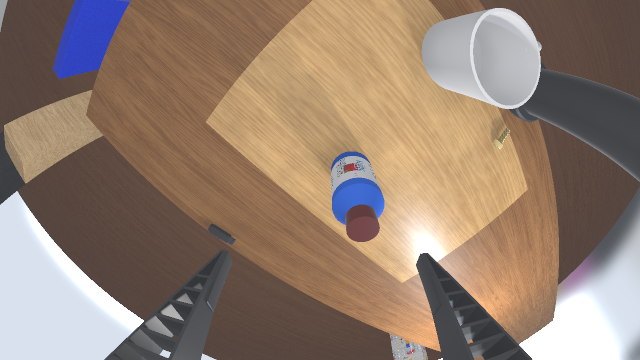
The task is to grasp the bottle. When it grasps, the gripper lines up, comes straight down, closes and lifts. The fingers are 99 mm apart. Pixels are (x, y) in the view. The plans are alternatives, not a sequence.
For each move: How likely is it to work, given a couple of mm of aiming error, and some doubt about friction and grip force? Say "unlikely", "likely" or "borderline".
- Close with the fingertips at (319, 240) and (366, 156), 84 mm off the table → unlikely
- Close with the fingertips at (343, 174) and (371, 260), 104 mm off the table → likely
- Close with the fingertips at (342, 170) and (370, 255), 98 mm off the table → likely
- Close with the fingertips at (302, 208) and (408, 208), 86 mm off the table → likely
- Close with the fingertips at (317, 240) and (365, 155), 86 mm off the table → unlikely
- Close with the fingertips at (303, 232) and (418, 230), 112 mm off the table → borderline
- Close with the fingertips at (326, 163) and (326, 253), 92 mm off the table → unlikely
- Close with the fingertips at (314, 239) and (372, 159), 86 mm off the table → unlikely
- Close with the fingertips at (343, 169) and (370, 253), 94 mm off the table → likely
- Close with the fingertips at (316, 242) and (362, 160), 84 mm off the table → unlikely
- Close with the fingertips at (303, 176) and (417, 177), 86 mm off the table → unlikely
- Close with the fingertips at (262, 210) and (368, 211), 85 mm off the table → unlikely
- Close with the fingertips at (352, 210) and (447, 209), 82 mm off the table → unlikely
